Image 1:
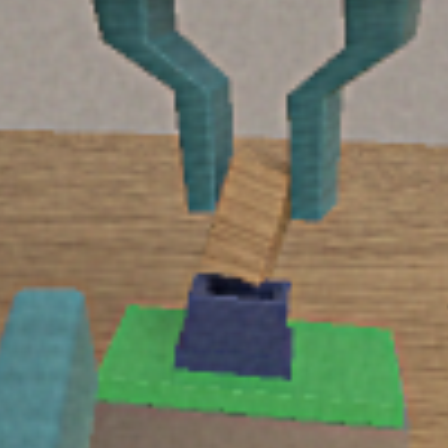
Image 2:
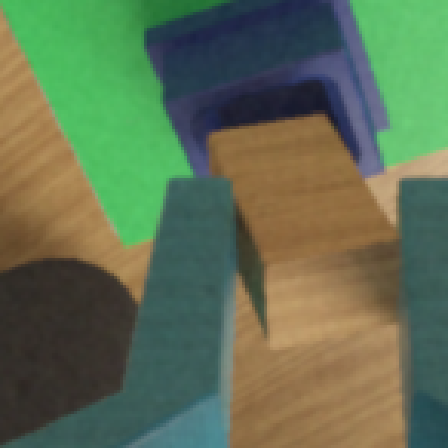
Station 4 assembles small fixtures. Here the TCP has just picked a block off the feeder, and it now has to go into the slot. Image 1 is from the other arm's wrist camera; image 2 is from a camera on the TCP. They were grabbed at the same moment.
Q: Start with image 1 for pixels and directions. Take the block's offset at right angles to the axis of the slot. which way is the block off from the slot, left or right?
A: left
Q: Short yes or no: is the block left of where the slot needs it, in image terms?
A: Yes
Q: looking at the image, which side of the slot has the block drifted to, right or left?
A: left
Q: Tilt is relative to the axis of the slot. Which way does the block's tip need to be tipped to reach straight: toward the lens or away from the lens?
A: Toward the lens, by 2°.
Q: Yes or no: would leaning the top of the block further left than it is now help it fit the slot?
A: yes
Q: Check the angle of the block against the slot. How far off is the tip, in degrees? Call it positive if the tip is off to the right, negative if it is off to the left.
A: -12°
